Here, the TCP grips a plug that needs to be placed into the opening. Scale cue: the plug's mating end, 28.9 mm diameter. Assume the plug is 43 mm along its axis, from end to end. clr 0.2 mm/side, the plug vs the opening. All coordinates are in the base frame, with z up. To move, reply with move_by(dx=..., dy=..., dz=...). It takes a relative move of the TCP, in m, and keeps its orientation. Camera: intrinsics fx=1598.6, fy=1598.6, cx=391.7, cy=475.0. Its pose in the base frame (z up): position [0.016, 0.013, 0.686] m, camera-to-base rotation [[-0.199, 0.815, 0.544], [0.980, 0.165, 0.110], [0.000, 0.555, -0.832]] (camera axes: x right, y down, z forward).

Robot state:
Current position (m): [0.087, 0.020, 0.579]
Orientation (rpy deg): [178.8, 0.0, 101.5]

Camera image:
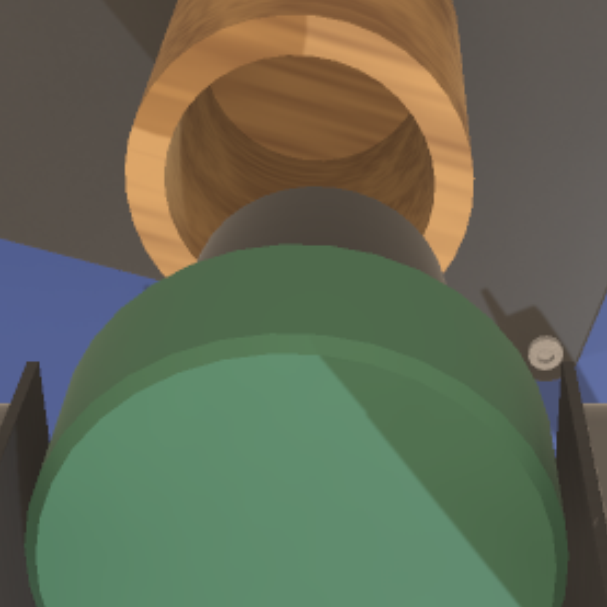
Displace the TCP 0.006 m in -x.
move_by(dx=-0.006, dy=0.000, dz=0.000)

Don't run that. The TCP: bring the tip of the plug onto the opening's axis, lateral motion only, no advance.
move_by(dx=-0.002, dy=-0.003, dz=0.000)

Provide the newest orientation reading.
[178.8, 0.0, 101.5]
